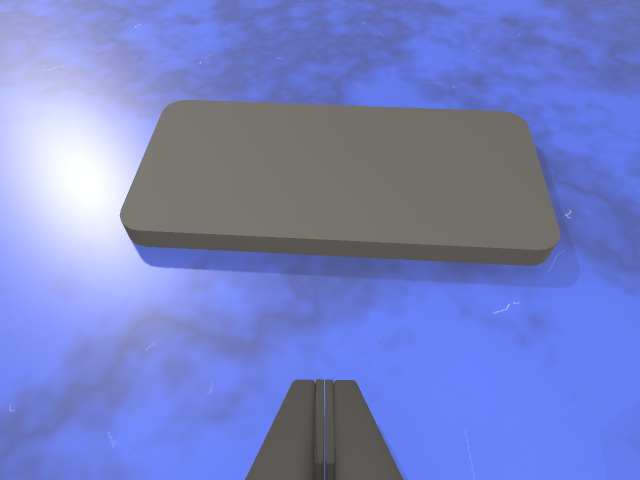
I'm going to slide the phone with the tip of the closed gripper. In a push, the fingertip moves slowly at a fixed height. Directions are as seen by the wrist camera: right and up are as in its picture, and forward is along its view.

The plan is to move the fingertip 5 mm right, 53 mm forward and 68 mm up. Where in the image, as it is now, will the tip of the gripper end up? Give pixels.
(337, 162)

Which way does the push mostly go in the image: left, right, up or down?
up

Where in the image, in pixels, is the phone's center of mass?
(338, 173)

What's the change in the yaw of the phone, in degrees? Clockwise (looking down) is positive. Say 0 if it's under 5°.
0

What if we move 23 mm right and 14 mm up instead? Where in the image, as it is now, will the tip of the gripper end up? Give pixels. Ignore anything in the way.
(415, 340)
